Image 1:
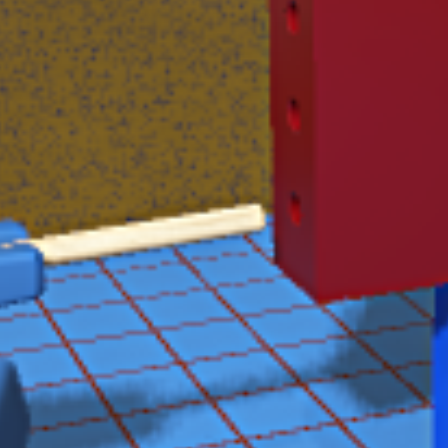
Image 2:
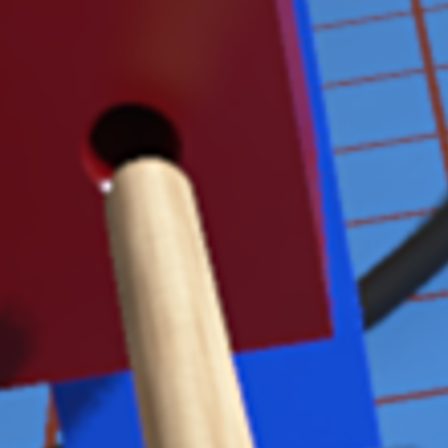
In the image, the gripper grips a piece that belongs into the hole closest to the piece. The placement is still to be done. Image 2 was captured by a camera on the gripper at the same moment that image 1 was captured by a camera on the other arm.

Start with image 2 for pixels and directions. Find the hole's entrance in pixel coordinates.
(131,149)
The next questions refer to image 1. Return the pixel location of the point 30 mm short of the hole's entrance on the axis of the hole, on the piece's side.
(139,230)
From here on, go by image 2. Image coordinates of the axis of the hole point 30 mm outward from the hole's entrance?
(119,360)
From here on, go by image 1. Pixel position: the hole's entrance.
(295,209)
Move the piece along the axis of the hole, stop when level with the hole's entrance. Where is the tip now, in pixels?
(297,213)
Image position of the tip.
(259,218)
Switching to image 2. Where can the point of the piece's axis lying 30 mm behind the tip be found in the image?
(191,414)
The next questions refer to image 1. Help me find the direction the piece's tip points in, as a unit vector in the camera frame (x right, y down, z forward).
[0.89, -0.15, 0.43]
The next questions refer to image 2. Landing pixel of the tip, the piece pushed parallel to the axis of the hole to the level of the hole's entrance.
(150,153)
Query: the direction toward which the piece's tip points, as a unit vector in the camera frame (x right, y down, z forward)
[-0.10, -0.42, 0.90]
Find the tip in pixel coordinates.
(147,199)
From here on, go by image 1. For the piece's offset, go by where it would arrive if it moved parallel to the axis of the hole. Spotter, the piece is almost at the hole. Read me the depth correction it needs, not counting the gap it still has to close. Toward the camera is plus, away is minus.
-1 mm
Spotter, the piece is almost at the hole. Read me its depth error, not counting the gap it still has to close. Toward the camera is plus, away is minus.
+1 mm
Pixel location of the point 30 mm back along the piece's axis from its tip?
(105,243)
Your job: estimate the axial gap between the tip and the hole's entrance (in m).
0.007 m
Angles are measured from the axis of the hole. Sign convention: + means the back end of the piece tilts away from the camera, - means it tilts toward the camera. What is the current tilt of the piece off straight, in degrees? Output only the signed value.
-5
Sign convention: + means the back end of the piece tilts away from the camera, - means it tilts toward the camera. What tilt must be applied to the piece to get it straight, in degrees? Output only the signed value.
+5
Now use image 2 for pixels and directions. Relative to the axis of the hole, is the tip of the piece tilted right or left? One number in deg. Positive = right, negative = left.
-5
